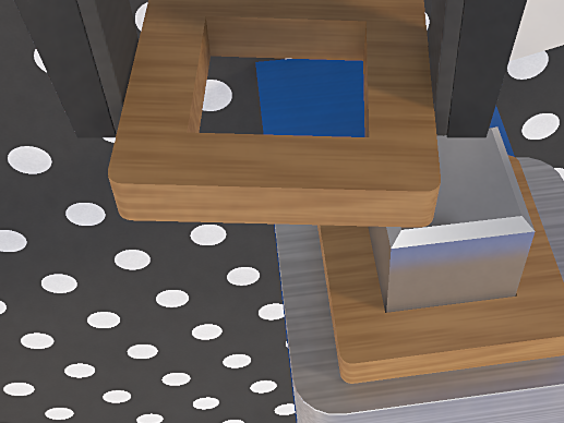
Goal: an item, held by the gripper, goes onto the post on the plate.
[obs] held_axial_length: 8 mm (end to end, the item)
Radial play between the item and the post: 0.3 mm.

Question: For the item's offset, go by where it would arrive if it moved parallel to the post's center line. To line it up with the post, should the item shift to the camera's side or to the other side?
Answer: the other side
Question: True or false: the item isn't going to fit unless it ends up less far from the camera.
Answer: False
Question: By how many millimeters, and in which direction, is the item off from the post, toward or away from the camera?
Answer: 3 mm toward the camera
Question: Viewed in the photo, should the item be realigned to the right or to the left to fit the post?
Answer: Right
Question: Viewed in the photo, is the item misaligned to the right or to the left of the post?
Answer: Left
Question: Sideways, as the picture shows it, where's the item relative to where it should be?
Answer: Too far left
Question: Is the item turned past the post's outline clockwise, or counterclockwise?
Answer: clockwise
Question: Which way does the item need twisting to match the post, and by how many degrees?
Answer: Counterclockwise, 8°
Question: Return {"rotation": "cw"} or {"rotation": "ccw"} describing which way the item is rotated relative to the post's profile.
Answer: {"rotation": "cw"}
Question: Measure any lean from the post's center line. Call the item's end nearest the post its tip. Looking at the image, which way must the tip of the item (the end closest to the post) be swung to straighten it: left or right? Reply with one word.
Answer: right
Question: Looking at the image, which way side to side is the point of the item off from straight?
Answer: Left
